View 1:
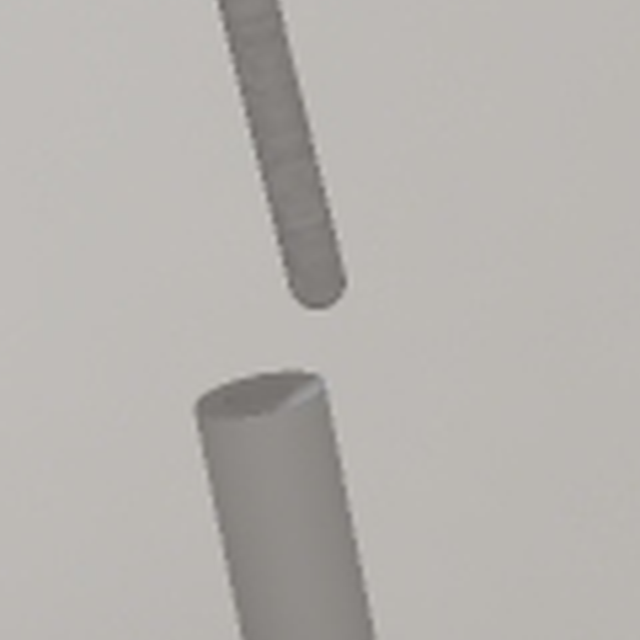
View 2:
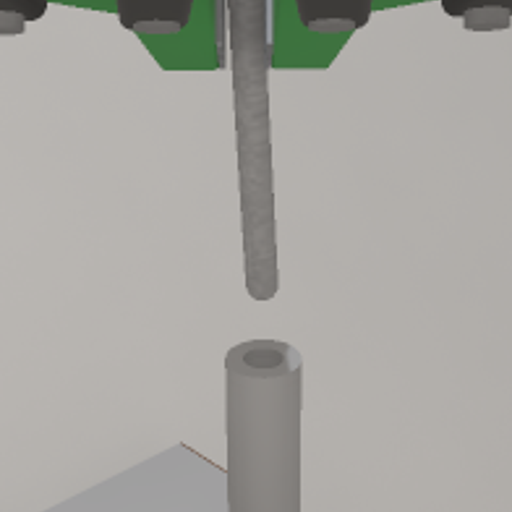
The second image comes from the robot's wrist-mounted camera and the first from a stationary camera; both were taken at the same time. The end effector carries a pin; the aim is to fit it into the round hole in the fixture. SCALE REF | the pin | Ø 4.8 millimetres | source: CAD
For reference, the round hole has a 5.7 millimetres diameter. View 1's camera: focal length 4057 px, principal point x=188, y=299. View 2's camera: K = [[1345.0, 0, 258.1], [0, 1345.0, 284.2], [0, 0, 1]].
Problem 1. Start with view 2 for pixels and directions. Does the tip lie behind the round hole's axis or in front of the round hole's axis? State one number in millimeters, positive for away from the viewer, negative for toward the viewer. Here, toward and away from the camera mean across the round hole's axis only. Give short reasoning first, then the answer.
View 2: tip at x=262, y=298, round hole at x=263, y=358
View 1: tip at x=323, y=308, round hole at x=259, y=394
Let g be the gap along the axis, d the offset away from view 2's camera, and s the offset to the right in view 2
s ≈ 0.0 mm
In view 2 it looks 8.8 mm out along the axis: 0.86 g + 0.51 d = 8.8
In view 1 it looks 6.6 mm across the axis (right is positive): 0.55 d + 0.83 s = 6.6
Solving: g = 3.1 mm, d = 12.0 mm
Answer: 12.0
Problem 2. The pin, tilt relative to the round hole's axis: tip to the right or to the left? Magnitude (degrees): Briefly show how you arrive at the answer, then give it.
Tip at x=262, y=298
30 mm back along its center line: x=251, y=106
If it were straight, that would be at x=261, y=105
The difference has a component of 10.3 px to the left
At about 7.3 px/mm, that's 10.3 / 7.3 = 1.4 mm
Its back end leans asin(1.4 / 30) = 3° that way, so its tip points to the right
Answer: Right, 3°
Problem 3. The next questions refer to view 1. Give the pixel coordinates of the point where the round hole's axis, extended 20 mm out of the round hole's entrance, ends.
x=211, y=157
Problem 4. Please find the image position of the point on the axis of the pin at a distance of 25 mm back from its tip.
x=252, y=18
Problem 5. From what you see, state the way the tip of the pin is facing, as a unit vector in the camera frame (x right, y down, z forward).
[0.24, 0.94, 0.25]
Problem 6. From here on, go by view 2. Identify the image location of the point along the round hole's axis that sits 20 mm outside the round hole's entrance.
x=262, y=228
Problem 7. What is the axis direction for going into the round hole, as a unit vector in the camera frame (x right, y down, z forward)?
[0.01, 0.89, 0.46]
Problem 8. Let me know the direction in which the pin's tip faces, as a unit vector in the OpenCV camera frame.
[0.05, 0.88, 0.47]
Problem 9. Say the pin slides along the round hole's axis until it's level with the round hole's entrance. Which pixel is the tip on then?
x=262, y=317
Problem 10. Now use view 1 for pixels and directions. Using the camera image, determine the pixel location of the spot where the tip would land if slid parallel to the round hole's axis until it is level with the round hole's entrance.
x=330, y=343
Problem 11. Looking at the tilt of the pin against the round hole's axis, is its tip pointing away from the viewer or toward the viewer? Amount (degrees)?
Toward, 1°
